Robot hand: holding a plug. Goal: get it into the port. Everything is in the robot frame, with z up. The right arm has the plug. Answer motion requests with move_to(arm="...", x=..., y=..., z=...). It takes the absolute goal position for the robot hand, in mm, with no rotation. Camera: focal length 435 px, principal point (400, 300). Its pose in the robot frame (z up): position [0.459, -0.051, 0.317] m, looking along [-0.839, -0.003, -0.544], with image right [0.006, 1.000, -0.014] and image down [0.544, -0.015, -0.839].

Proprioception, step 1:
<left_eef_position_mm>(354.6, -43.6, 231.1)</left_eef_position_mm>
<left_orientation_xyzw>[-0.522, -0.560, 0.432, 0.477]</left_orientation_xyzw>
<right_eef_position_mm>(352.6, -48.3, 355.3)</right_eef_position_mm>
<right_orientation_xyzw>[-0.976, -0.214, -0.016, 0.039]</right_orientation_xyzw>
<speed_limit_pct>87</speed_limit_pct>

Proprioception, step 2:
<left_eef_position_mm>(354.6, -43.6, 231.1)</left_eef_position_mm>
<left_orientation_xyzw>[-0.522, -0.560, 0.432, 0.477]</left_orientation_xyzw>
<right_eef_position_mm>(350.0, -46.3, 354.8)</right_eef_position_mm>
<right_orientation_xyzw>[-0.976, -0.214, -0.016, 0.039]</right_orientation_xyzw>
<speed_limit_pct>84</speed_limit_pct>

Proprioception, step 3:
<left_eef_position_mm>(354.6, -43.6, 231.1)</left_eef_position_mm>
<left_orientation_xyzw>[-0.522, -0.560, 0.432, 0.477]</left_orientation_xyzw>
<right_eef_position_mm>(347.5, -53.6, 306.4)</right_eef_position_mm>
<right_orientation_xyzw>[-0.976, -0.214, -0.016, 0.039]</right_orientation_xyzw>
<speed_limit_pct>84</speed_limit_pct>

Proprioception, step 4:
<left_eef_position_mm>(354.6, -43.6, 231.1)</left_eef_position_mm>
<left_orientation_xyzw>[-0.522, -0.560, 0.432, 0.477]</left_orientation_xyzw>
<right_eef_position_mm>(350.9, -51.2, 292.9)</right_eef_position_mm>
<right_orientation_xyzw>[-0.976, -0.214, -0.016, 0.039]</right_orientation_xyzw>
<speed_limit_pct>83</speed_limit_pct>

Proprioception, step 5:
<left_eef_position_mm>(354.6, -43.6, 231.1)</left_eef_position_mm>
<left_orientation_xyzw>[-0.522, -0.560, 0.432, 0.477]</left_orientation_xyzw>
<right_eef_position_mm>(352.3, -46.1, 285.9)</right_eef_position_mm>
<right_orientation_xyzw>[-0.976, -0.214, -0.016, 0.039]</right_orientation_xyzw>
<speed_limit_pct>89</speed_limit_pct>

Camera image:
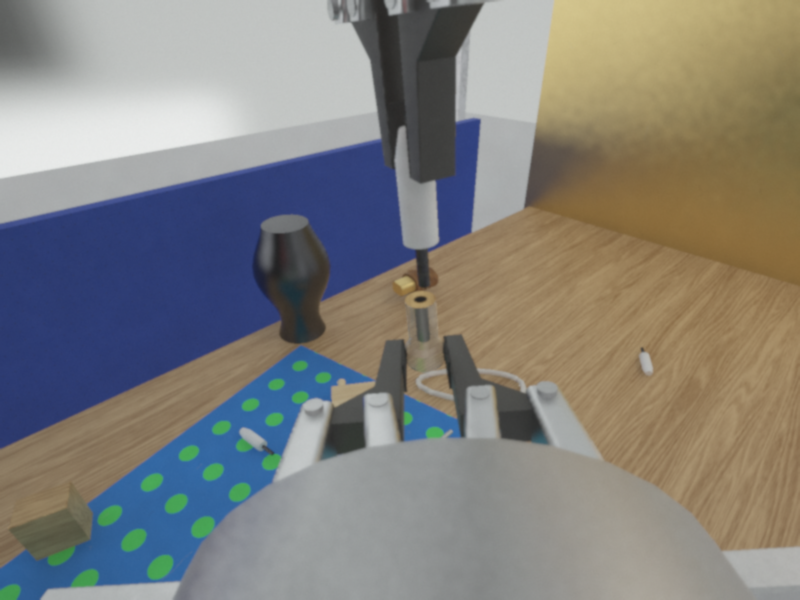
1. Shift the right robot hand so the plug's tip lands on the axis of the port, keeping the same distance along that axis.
move_to(arm="right", x=353.5, y=-47.5, z=285.8)
